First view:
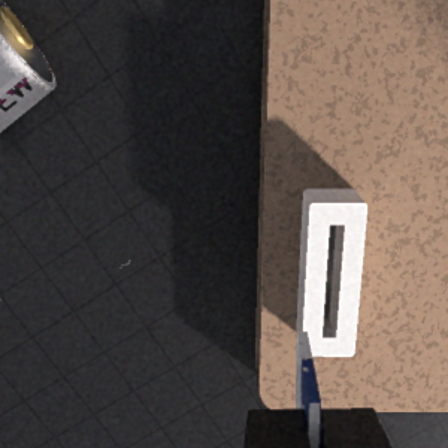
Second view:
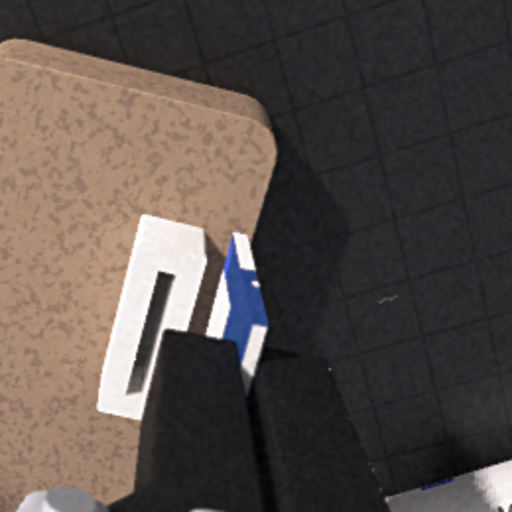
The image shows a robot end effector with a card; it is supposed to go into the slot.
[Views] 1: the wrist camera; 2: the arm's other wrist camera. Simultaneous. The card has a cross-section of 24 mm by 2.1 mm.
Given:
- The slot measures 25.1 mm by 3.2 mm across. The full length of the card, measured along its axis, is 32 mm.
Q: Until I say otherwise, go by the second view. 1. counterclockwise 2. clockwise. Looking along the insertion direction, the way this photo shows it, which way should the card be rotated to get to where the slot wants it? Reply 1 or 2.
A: 2

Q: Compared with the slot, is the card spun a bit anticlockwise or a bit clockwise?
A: anticlockwise

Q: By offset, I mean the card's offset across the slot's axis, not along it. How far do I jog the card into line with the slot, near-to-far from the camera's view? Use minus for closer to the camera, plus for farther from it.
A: +13.8 mm

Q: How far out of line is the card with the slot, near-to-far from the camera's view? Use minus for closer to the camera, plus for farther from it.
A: -13.8 mm

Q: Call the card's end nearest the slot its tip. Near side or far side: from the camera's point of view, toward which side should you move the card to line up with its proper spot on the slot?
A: Far side

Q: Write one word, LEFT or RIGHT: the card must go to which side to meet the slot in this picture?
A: LEFT

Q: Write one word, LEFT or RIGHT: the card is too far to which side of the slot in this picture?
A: RIGHT

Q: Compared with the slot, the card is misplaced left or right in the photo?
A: Right
